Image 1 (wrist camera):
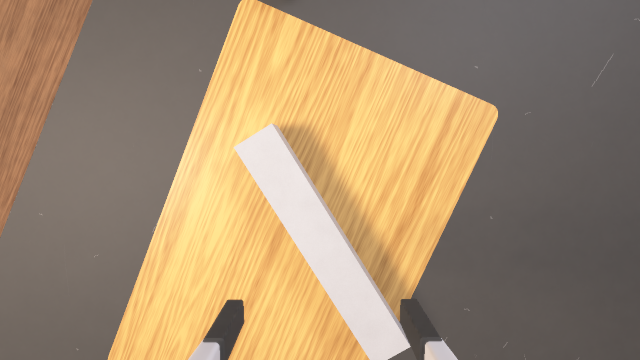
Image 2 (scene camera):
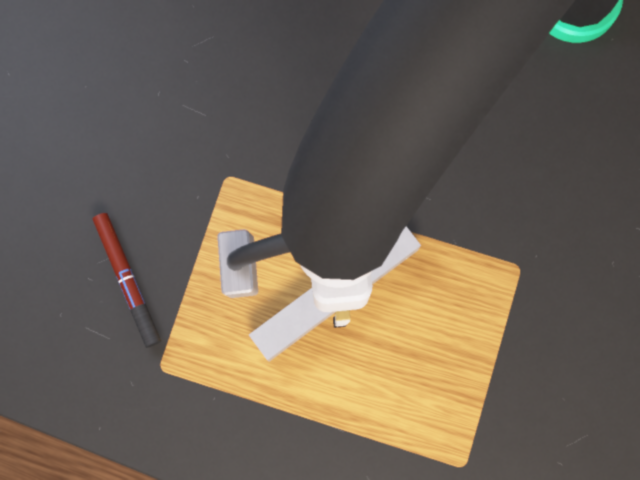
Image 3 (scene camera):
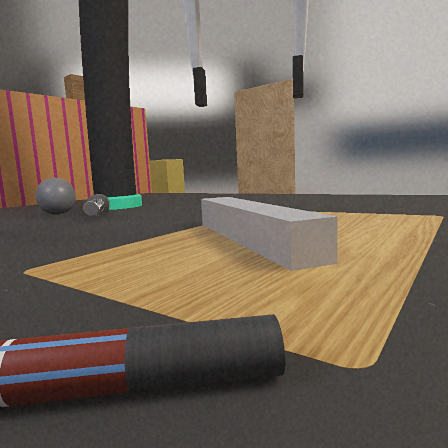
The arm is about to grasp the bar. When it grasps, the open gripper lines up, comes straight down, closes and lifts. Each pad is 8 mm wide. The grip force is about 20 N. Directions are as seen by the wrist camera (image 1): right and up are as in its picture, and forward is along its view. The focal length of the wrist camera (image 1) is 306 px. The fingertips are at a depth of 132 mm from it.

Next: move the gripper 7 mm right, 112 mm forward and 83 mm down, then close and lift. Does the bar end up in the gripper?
No

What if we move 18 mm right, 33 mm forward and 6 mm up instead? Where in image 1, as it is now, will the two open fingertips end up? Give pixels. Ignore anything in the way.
(292, 273) and (416, 272)
